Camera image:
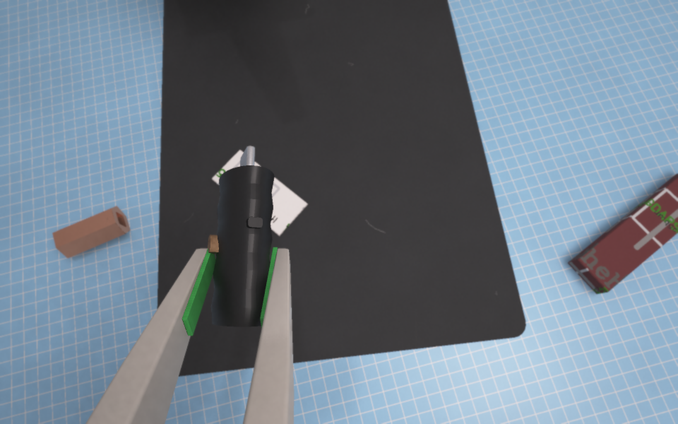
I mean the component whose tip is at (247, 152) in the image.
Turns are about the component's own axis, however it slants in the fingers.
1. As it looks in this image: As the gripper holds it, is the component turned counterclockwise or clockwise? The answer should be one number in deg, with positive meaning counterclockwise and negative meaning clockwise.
-23

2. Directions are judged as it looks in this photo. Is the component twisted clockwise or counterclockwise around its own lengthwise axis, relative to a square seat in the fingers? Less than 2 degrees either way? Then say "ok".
Clockwise

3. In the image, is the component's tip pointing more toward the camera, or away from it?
Away

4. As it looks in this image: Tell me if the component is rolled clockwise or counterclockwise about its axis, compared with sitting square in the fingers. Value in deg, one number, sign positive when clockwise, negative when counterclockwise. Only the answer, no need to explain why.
23
